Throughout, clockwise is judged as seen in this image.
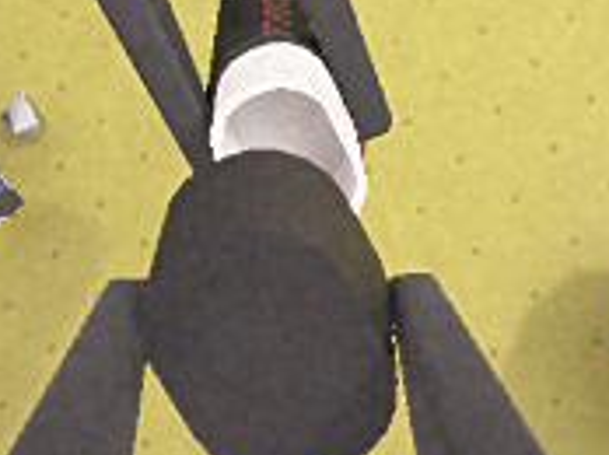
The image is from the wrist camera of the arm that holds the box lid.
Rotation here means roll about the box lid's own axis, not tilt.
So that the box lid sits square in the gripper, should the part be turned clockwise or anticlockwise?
clockwise
